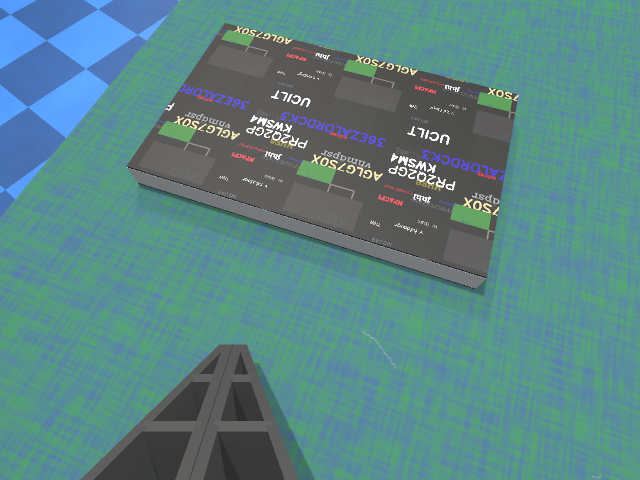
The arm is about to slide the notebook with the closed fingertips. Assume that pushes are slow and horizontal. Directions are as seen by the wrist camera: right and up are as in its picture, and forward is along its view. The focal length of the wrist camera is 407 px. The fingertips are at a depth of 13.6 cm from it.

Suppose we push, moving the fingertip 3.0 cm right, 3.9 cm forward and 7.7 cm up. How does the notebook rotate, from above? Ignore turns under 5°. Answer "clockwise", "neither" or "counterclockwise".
neither

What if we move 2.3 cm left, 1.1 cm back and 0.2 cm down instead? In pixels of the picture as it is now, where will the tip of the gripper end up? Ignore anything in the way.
(151, 379)

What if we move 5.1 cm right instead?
(388, 362)

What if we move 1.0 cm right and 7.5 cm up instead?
(266, 136)
